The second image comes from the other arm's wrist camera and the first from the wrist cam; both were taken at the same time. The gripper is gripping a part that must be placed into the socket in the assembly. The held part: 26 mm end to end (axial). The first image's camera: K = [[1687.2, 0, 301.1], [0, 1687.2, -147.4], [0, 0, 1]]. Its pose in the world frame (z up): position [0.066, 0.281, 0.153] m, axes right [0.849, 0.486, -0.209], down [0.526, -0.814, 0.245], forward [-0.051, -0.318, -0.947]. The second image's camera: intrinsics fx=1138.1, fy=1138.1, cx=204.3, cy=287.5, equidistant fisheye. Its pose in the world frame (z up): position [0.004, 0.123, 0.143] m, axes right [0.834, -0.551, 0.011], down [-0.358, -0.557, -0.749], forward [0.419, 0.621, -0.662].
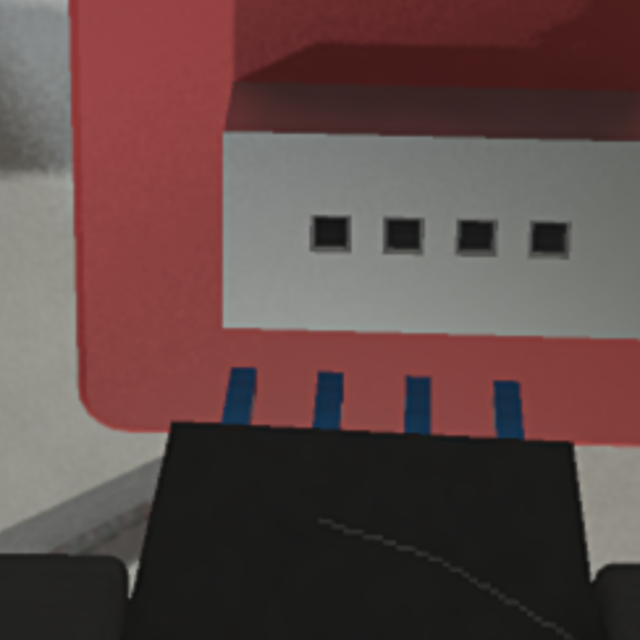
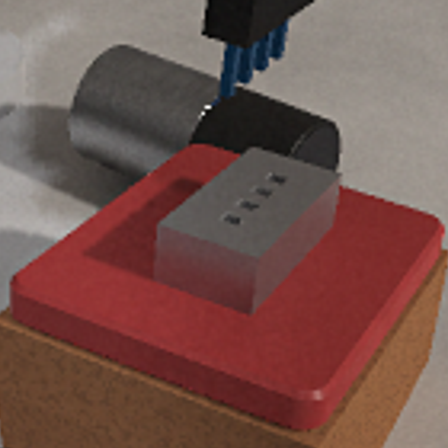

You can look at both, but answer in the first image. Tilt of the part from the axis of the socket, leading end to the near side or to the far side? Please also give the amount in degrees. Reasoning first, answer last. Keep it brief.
If it were straight, the part would be seen about 32° from end-on
It's seen about 35° from end-on
Its rear end leans 35 - 32 = 3° to the far side, so its leading end points to the near side
=> Near side, 3°
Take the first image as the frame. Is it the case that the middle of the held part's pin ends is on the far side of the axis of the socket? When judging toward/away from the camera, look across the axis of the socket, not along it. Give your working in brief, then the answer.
The first image: leading end at [374, 385], socket at [440, 236]
The second image: leading end at [252, 74], socket at [255, 197]
Let g be the gap along the axis, d the offset away from the first image's camera, and s the offset to the right in the first image
s ≈ -4.7 mm
In the first image it looks 8.0 mm out along the axis: 0.46 g + 0.89 d + 0.04 s = 8.0
In the second image it looks 15.9 mm out along the axis: 0.89 g - 0.13 d + 0.44 s = 15.9
Solving: g = 20.0 mm, d = -1.1 mm
=> No
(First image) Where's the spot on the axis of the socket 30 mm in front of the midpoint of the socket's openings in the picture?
[467, 506]
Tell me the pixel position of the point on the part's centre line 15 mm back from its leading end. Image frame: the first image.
[365, 567]
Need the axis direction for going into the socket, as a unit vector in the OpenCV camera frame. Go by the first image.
[0.03, -0.25, 0.97]
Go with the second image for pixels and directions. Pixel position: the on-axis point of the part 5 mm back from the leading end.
[257, 40]
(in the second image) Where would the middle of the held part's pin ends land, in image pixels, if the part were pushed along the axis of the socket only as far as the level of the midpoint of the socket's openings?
[235, 208]
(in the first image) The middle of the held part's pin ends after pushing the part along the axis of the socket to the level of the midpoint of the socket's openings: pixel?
[371, 224]
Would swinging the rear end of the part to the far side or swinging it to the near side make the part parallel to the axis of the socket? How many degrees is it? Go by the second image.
Far side, 3°
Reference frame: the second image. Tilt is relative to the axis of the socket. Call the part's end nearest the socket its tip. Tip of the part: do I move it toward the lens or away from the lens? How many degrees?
Toward the lens, 3°
